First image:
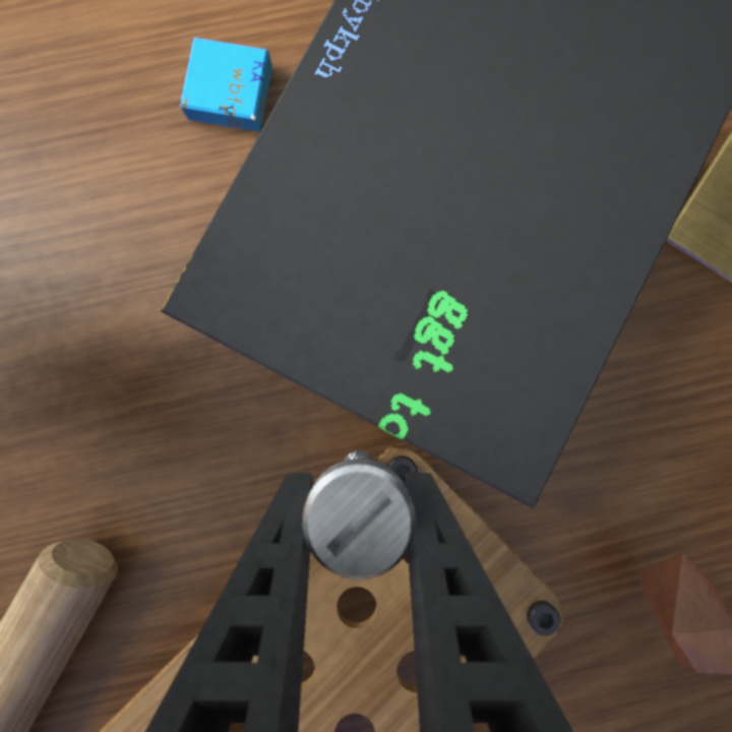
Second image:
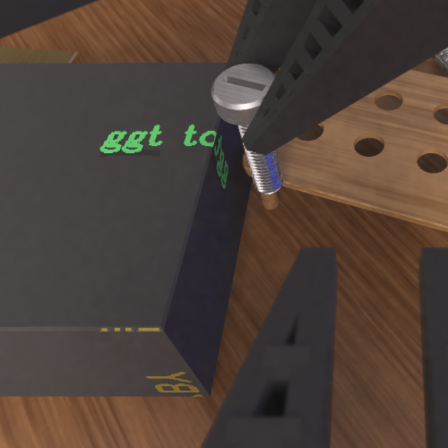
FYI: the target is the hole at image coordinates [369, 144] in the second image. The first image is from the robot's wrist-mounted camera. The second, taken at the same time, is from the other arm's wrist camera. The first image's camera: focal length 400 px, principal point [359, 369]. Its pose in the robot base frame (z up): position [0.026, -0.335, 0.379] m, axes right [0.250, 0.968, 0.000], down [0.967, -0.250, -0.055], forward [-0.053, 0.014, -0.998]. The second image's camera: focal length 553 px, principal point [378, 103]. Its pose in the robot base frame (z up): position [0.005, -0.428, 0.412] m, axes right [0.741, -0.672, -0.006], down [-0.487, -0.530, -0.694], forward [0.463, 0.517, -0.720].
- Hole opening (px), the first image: [356, 607]
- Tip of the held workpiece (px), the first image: [358, 467]
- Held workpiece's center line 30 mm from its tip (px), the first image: [359, 505]
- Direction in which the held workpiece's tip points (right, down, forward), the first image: [0.00, 0.06, 1.00]
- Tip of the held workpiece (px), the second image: [269, 183]
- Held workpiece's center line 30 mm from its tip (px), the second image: [250, 109]
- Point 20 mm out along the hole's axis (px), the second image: [367, 97]
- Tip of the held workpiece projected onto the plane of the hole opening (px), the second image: [269, 183]
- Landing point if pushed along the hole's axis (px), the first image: [358, 467]
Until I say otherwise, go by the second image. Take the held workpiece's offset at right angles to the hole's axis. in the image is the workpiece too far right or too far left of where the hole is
too far left
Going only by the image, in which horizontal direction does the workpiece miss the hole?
Leftward
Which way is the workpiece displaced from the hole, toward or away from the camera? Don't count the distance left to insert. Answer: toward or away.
toward
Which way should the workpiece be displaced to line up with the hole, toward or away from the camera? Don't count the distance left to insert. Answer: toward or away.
away
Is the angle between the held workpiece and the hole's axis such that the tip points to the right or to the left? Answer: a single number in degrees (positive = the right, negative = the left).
0
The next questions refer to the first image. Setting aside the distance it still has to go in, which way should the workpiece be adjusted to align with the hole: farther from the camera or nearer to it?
Farther
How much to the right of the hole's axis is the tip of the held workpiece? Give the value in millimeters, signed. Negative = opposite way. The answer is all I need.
0
